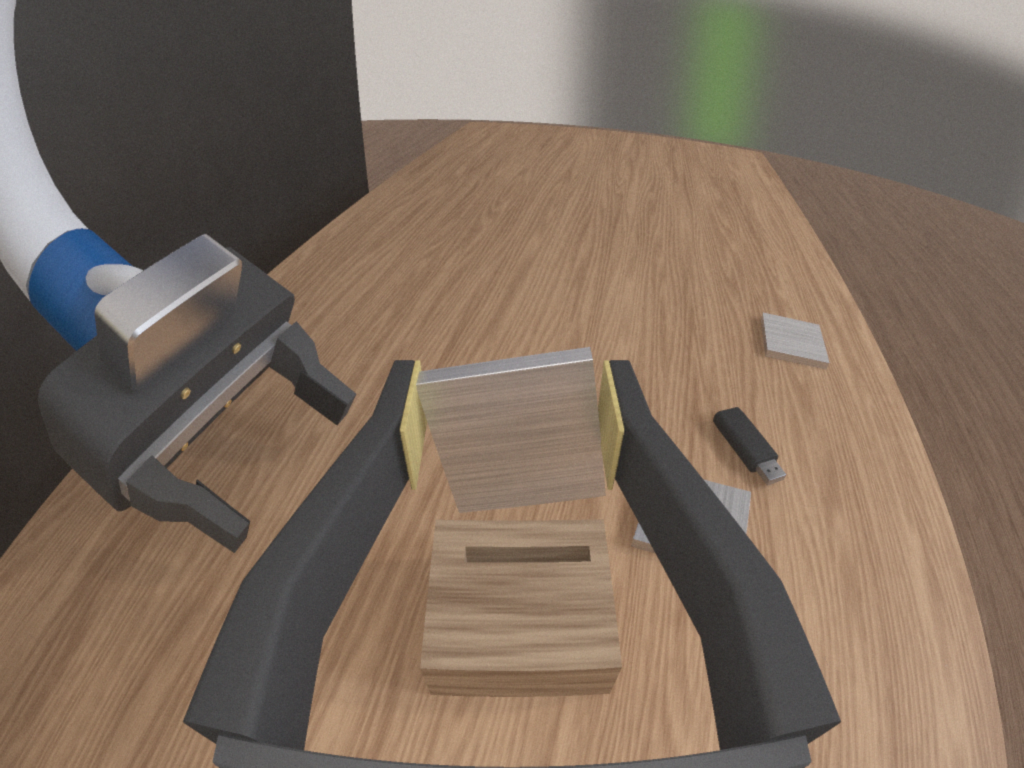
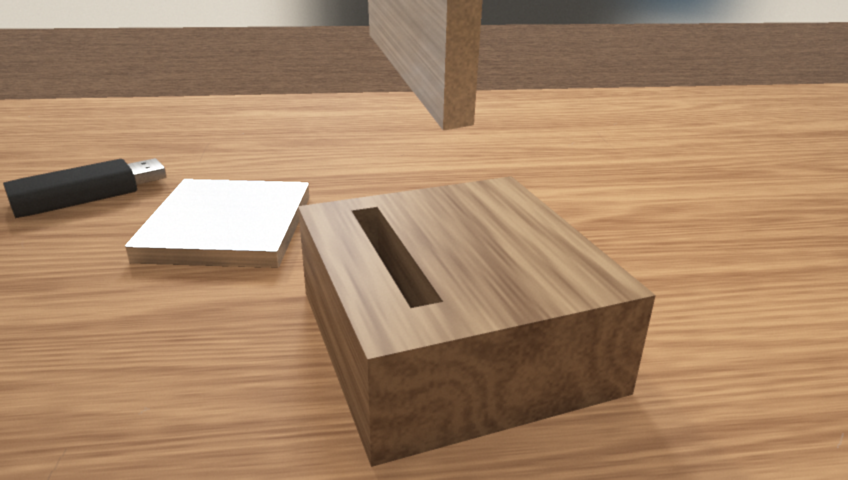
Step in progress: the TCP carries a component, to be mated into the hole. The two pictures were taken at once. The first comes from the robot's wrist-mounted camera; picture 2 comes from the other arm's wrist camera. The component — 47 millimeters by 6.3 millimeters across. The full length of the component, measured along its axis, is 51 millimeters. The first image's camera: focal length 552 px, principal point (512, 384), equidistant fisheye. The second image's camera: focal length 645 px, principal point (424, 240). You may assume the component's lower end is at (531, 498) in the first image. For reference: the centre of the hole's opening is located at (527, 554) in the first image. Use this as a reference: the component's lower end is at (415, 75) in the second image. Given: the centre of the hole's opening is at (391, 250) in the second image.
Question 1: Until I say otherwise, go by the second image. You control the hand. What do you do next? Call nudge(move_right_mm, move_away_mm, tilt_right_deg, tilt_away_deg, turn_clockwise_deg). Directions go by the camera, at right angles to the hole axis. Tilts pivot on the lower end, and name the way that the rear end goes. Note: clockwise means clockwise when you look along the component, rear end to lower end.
nudge(-5.4, -2.1, 1, 11, 0)
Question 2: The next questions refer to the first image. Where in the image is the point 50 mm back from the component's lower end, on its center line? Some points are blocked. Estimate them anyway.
(503, 369)
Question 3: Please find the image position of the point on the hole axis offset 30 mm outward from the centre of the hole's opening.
(529, 506)
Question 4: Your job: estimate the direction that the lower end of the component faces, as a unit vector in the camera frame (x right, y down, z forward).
[0.17, 0.81, 0.56]
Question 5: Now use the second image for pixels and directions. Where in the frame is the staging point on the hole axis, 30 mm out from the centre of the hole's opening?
(390, 130)
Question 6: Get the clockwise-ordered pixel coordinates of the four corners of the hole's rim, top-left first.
(351, 210), (377, 206), (443, 301), (410, 308)
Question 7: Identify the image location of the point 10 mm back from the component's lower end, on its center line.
(415, 29)
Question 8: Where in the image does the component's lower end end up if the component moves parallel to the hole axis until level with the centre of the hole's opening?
(414, 246)
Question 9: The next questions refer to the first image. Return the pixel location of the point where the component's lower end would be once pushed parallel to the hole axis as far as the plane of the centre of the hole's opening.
(528, 567)
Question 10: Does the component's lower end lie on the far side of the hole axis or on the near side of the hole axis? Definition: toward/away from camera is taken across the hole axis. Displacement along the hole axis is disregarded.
Near side
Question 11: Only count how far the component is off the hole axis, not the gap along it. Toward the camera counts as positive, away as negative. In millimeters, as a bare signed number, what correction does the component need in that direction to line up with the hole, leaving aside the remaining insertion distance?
-5.8
